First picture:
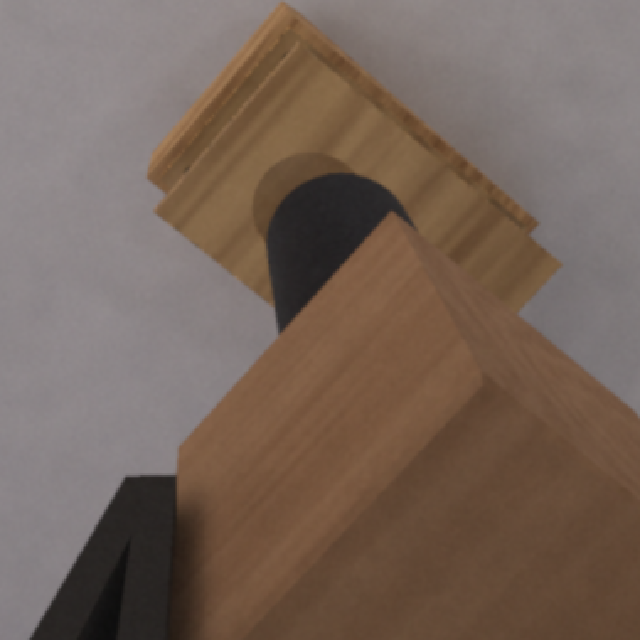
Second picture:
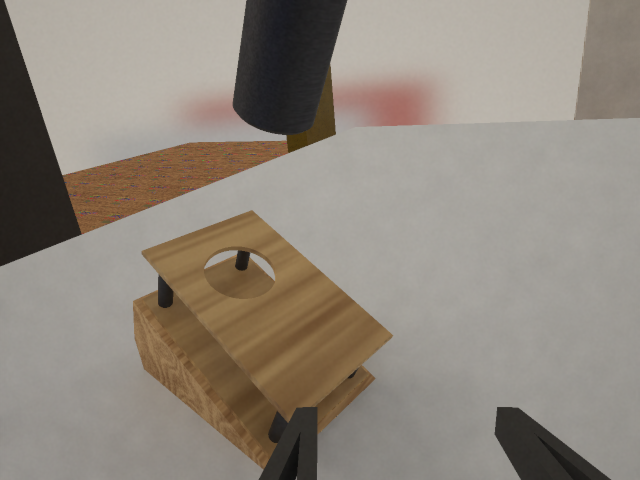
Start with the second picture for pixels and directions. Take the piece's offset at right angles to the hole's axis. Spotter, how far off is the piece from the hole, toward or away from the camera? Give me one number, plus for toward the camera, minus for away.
-10.8 mm
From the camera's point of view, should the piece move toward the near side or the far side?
Toward the near side.
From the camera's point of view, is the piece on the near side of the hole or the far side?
The far side.
